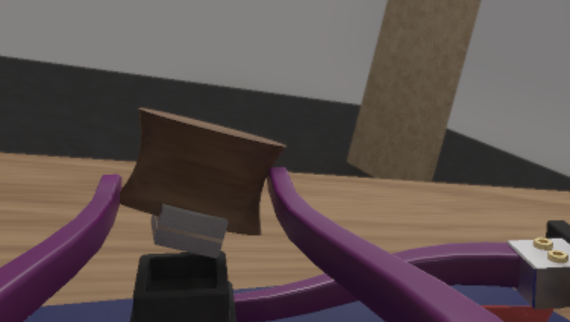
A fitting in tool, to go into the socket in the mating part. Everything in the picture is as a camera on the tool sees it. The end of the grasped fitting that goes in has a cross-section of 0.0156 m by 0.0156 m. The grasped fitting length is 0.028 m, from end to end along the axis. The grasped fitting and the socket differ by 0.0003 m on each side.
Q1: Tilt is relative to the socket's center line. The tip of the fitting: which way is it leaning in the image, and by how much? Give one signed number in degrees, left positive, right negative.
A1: 17.9°
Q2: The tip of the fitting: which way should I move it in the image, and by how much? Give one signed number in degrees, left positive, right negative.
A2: -17.9°
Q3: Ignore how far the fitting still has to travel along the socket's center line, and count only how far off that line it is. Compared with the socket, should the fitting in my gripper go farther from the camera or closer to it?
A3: It should go closer to the camera.
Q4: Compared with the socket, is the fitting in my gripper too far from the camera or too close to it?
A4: It's too far from the camera.
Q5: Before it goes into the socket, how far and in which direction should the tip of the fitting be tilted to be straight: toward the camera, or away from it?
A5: 6.8° away from the camera
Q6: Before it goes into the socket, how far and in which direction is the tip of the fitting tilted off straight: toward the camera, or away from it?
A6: 6.8° toward the camera
